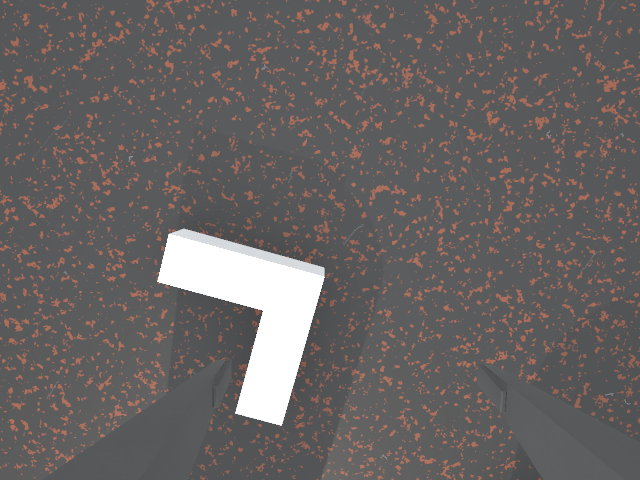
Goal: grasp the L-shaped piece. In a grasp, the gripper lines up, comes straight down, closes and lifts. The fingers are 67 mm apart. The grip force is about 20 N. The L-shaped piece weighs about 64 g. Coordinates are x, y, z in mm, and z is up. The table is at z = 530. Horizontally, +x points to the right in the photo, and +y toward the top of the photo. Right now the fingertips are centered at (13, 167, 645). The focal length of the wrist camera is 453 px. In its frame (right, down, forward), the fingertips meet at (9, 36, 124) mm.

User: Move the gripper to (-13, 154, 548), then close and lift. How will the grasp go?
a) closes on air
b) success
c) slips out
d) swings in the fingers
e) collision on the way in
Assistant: b

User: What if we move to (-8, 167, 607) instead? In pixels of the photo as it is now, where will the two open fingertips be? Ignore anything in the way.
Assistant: (193, 325) and (381, 328)

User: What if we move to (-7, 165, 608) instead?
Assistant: (195, 331) and (384, 334)

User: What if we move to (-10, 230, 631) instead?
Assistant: (155, 140) and (390, 144)

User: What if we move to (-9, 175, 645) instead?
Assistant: (147, 341) and (394, 346)

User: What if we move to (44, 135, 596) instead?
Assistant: (336, 395) and (508, 398)

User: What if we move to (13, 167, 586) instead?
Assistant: (260, 308) and (427, 311)

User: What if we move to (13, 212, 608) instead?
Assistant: (249, 198) and (445, 201)
